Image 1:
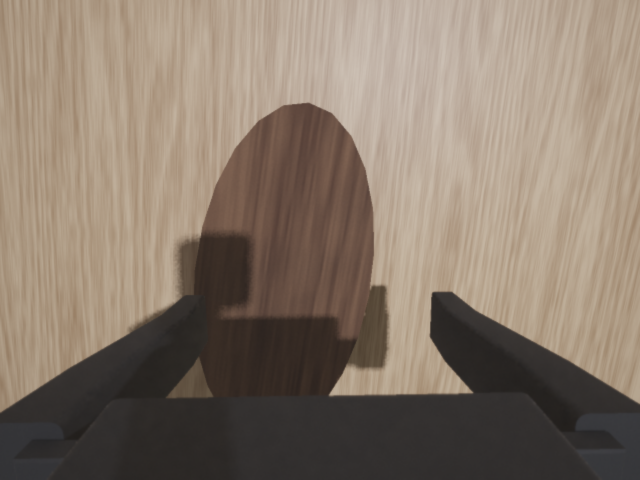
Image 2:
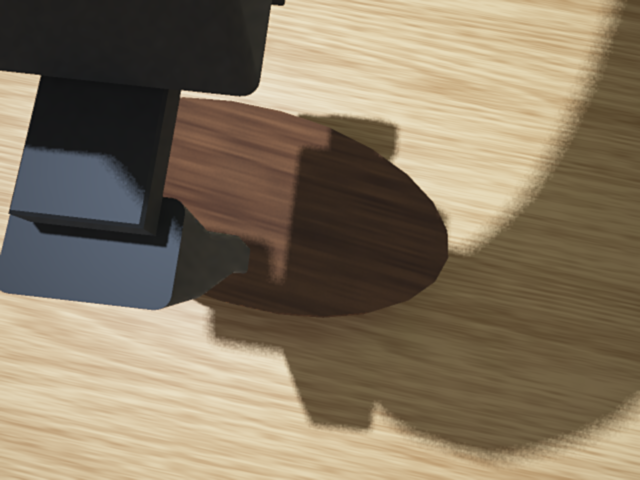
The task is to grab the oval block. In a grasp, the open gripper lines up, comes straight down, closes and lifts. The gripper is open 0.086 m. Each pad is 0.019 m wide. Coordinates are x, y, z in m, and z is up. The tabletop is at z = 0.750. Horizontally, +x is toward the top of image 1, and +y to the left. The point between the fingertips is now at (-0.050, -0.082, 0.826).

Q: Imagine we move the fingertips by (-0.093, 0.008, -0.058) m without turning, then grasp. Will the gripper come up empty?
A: Yes

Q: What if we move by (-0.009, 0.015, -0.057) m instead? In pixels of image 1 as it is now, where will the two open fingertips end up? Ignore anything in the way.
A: (205, 293) and (371, 291)

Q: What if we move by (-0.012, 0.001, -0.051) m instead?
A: (231, 303) and (401, 301)
